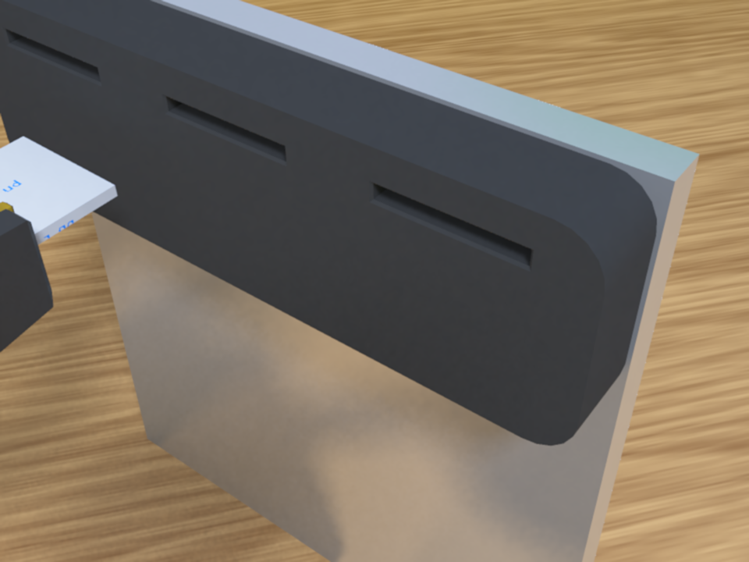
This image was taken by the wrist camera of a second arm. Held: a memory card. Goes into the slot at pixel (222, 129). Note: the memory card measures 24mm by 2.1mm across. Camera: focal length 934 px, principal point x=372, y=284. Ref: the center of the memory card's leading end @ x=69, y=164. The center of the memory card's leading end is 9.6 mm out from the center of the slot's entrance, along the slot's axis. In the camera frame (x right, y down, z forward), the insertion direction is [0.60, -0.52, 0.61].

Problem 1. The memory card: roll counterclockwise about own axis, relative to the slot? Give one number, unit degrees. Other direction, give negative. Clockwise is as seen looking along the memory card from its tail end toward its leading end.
0

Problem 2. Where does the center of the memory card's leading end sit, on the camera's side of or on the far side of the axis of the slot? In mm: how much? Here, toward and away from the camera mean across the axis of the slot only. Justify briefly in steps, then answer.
Leading end at x=69, y=164, slot at x=222, y=129
Gap along the axis ≈ 9.6 mm
Pushed straight in, it lands at x=114, y=139
Its miss has a component of 97.4 px away from the camera
Scale that way ≈ 3.34 px/mm
Offset = 97.4 / 3.34 = 29.2 mm
Final answer: far side, 29.2 mm

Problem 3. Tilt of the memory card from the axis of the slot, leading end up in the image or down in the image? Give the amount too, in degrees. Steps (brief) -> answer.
Leading end at x=69, y=164
10 mm back along its center line: x=19, y=193
If it were straight, that would be at x=19, y=192
The difference has a component of 0.8 px down in the image
At about 6.49 px/mm, that's 0.8 / 6.49 = 0.1 mm
Its tail end leans asin(0.1 / 10) = 1° that way, so its leading end points up in the image
Final answer: up, 1°

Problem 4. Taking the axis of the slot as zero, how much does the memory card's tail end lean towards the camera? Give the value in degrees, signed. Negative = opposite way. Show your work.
If it were straight, the memory card would be seen about 63° from end-on
It's seen about 65° from end-on
Its tail end leans 65 - 63 = 2° away from the camera, so its leading end points towards the camera
Final answer: -2

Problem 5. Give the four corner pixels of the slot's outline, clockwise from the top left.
x=164, y=97, x=283, y=147, x=284, y=163, x=166, y=112

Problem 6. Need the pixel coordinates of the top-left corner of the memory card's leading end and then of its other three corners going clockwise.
x=24, y=135, x=115, y=184, x=118, y=195, x=27, y=146

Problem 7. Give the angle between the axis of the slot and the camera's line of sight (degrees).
54°

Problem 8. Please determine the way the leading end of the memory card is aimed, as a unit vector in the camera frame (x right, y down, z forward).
[0.62, -0.54, 0.57]
